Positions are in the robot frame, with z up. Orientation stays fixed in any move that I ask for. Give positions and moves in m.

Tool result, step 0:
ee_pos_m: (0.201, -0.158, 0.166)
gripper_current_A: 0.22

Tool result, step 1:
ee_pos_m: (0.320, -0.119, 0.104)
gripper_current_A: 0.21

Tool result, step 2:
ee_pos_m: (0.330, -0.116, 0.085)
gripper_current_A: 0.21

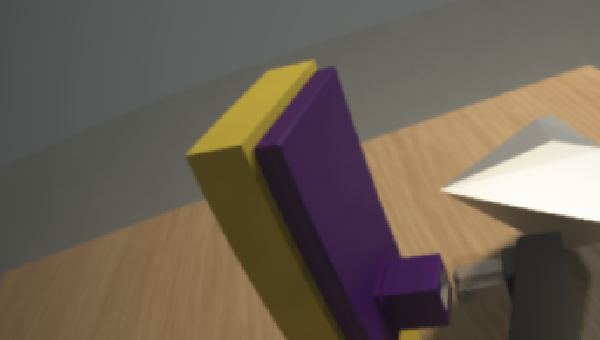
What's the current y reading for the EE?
-0.116
